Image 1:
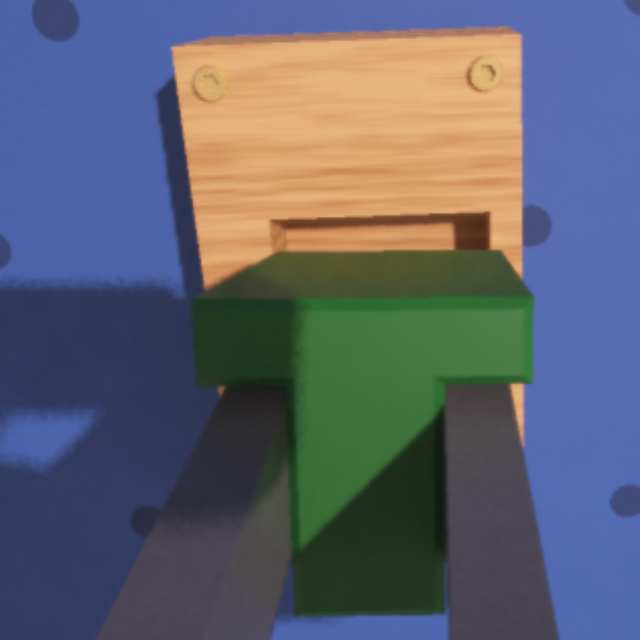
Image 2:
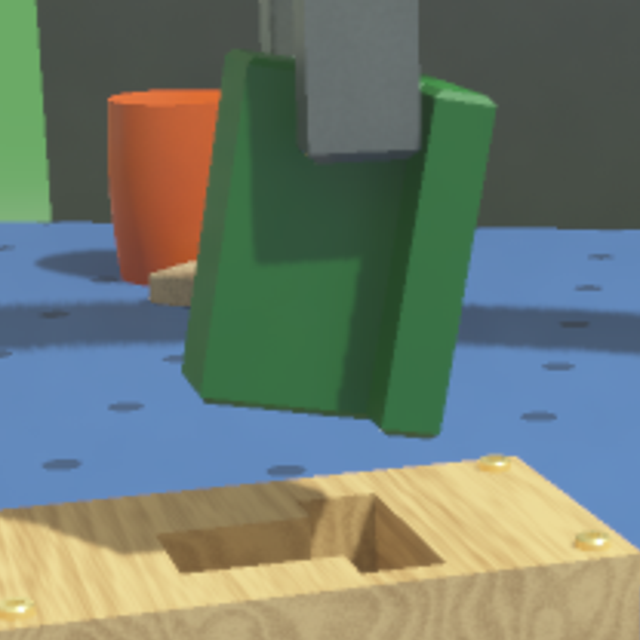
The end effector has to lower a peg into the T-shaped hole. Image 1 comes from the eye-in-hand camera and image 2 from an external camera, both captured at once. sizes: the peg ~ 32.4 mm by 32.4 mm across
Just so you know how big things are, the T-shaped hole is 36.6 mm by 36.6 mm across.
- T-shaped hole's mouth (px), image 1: (386, 319)
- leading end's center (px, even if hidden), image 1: (391, 357)
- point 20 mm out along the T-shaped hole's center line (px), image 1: (379, 366)
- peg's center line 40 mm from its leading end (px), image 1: (371, 440)
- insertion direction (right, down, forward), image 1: [-0.02, -0.35, 0.94]
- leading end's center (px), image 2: (300, 403)
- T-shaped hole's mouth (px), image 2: (290, 540)
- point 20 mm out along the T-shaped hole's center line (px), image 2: (285, 408)
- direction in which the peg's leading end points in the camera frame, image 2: [-0.17, 0.95, 0.25]
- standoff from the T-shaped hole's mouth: 21.2 mm
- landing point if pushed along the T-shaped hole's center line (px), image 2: (305, 542)
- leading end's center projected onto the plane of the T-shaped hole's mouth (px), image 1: (397, 309)
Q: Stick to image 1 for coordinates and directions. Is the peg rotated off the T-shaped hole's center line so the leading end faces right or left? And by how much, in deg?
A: right, 2°
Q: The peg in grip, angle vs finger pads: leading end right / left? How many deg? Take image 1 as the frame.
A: 0°
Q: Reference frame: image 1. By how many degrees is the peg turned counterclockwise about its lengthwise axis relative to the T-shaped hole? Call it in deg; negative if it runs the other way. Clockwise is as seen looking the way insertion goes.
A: -2
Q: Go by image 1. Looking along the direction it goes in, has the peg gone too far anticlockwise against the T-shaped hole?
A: No
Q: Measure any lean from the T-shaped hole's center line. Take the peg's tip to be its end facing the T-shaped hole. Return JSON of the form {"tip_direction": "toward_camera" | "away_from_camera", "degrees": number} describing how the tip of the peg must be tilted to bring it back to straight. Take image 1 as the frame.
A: {"tip_direction": "toward_camera", "degrees": 11}
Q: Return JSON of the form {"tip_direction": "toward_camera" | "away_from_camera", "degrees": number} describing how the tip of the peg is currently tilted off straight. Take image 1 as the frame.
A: {"tip_direction": "away_from_camera", "degrees": 11}
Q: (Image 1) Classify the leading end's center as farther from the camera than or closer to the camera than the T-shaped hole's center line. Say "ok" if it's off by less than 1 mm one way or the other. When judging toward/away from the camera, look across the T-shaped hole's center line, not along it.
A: closer
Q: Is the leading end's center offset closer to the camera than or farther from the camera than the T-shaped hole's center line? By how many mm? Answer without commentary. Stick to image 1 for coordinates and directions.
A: closer, 2.1 mm
